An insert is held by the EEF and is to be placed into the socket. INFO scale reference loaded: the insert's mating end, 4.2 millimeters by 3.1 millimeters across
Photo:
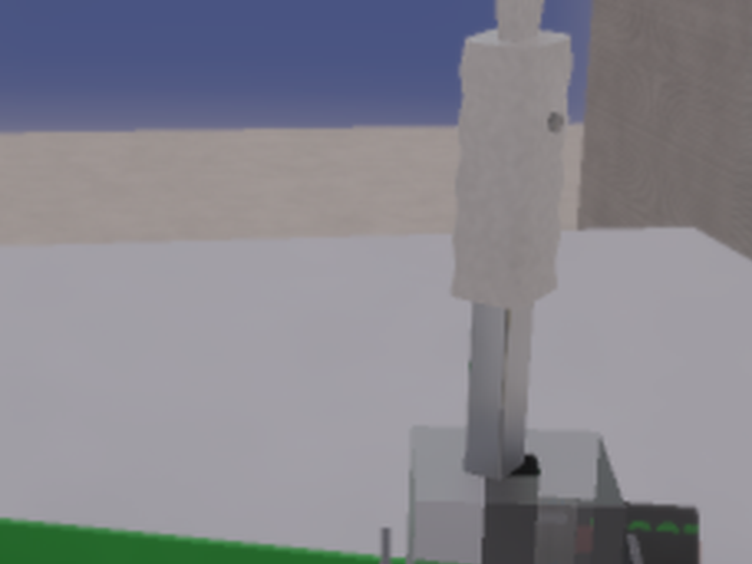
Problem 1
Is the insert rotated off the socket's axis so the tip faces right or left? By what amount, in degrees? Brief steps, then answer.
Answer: Tip at (493, 467)
30 mm back along its center line: (516, 68)
If it were straight, that would be at (515, 64)
The difference has a component of 1.9 px right
At about 14.48 px/mm, that's 1.9 / 14.48 = 0.1 mm
Its rear end leans asin(0.1 / 30) = 0° that way
Answer: 0 degrees
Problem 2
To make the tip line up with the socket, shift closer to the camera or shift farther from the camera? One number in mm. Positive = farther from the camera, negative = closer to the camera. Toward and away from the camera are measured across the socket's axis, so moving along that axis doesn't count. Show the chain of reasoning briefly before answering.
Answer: Tip at (493, 467), socket at (512, 464)
Gap along the axis ≈ 0.3 mm
Pushed straight in, it lands at (493, 470)
Its miss has a component of 7.7 px closer to the camera
Scale that way ≈ 4.7 px/mm
Offset = 7.7 / 4.7 = 1.6 mm
Answer: 1.6
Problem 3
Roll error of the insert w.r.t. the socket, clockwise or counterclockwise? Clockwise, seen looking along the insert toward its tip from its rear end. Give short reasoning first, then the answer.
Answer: Across its tip, its midline runs from (475, 462) to (512, 472)
Matched to the socket, that would run from (472, 466) to (514, 468)
So it's rolled about 31° clockwise
Answer: clockwise
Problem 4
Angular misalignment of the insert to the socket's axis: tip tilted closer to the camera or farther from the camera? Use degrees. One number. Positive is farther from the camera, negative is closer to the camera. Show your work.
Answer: Tip at (493, 467)
30 mm back along its center line: (516, 68)
If it were straight, that would be at (515, 64)
The difference has a component of 3.0 px closer to the camera
At about 2.19 px/mm, that's 3.0 / 2.19 = 1.4 mm
Its rear end leans asin(1.4 / 30) = 3° that way, so its tip points farther from the camera
Answer: 3
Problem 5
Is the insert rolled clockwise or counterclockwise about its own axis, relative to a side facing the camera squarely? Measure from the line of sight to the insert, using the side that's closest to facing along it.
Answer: clockwise
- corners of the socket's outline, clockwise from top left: (486, 452), (534, 453), (540, 476), (489, 475)
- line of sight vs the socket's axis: 70 degrees
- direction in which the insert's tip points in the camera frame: [-0.02, 0.94, 0.34]
